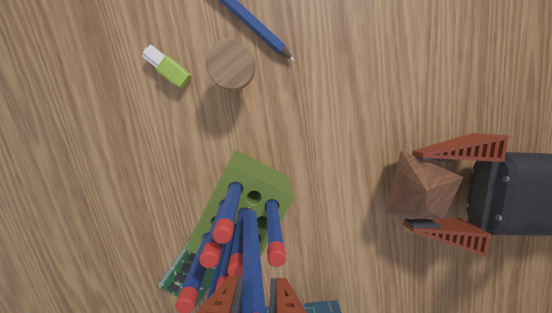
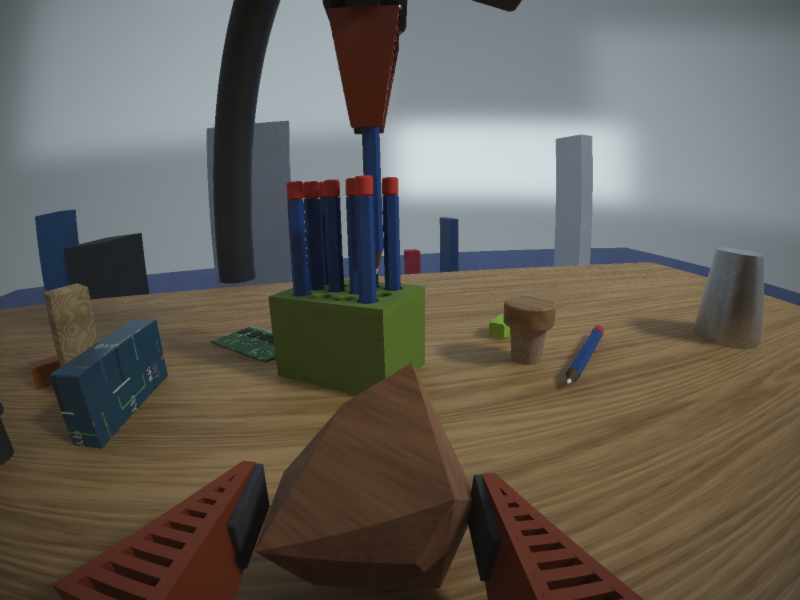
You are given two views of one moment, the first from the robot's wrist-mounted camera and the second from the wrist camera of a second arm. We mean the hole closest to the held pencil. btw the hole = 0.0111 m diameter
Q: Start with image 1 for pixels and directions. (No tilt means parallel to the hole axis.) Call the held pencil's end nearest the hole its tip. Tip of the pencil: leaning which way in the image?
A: Left
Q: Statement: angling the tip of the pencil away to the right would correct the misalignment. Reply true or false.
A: true
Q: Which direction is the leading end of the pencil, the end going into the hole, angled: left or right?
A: left
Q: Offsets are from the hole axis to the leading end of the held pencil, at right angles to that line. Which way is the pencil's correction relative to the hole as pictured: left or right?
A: Right
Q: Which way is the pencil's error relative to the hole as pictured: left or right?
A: Left
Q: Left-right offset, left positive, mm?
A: 3 mm
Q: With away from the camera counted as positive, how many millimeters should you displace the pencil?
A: -3 mm
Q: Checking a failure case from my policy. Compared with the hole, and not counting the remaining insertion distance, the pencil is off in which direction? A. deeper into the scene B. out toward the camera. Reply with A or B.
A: A
